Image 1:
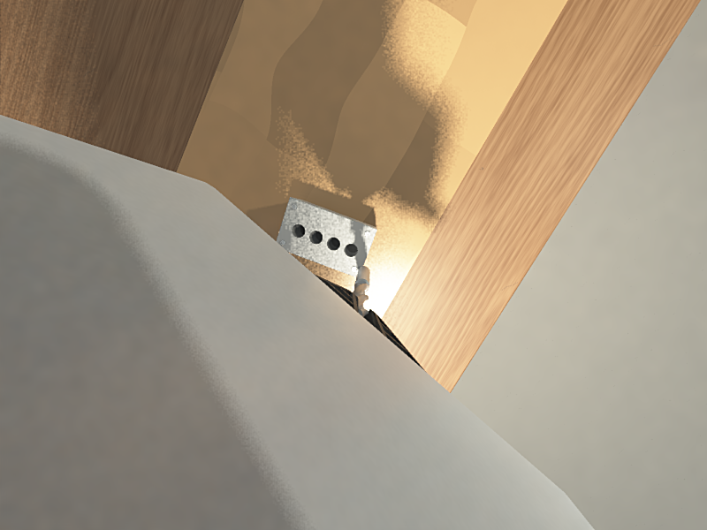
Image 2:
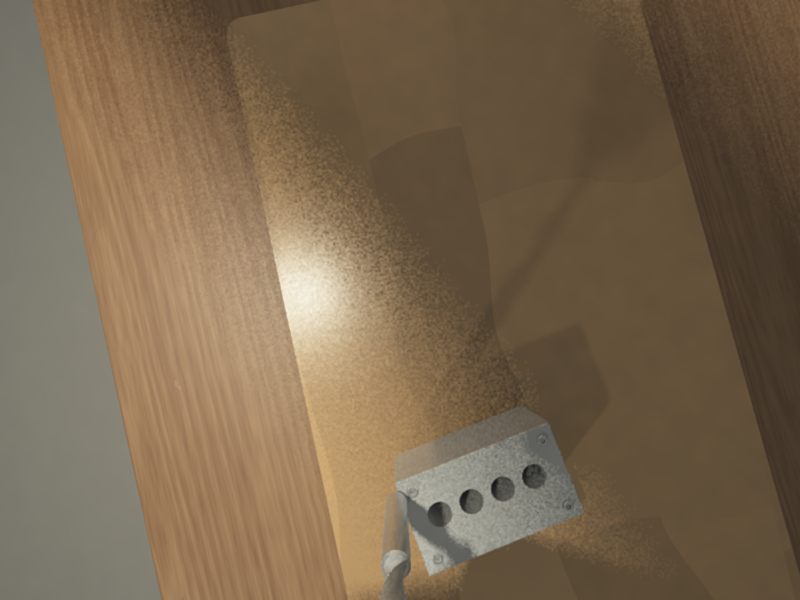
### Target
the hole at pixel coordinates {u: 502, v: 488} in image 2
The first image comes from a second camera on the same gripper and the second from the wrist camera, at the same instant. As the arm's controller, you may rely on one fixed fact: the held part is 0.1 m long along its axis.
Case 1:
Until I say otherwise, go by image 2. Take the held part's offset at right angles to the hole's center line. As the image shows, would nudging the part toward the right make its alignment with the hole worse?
No
